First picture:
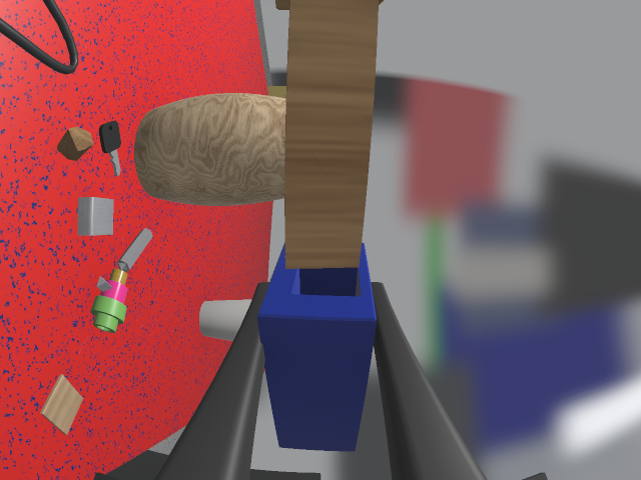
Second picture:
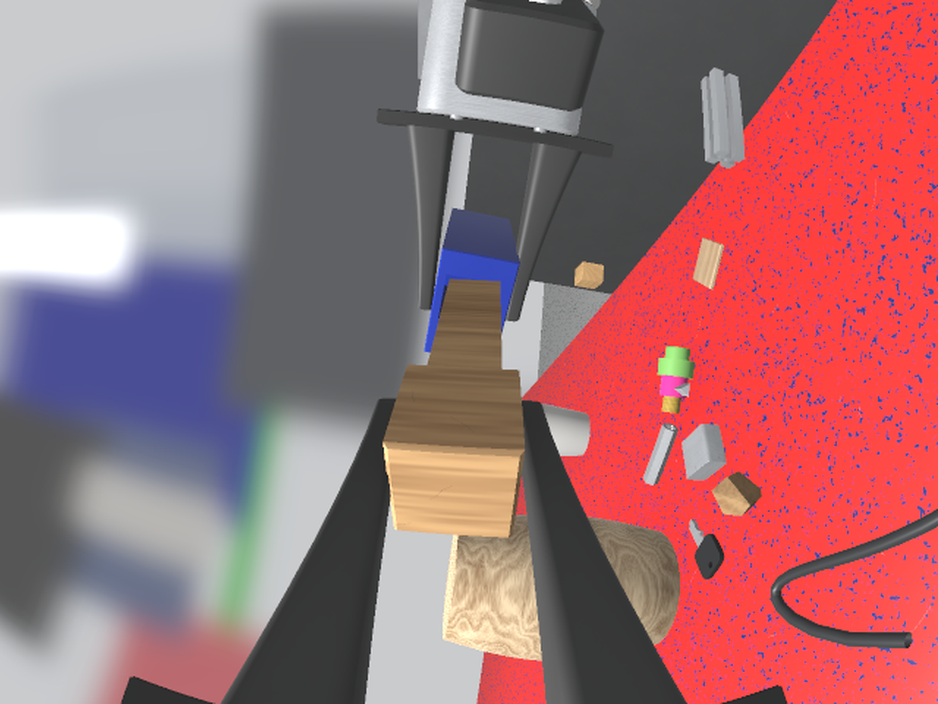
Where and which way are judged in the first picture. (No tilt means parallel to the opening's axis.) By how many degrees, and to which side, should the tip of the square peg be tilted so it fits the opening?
2° to the right
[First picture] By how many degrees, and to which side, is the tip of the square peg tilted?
2° to the left
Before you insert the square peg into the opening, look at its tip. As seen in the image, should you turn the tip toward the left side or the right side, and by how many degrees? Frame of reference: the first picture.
The right side, 2 degrees
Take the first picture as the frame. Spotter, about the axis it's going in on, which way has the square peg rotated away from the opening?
Counterclockwise
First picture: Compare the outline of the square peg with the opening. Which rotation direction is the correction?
Clockwise
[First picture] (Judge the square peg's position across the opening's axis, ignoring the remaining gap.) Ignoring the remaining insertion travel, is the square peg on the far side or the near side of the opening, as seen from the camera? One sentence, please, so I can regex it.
It is on the near side.
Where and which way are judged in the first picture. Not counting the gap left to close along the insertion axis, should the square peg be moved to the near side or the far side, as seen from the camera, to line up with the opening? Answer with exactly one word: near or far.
far
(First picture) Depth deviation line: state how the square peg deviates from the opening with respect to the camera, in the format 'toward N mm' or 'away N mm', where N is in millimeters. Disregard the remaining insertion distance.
toward 5.1 mm
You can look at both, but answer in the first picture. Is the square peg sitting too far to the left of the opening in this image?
Yes
